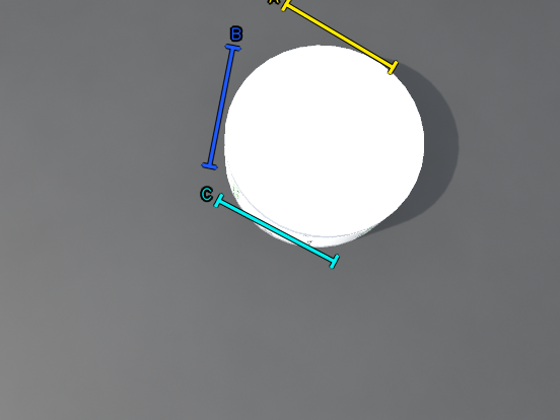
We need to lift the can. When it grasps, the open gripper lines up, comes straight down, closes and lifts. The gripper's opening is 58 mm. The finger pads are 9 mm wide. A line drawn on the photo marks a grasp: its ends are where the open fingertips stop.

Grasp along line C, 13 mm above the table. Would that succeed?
No
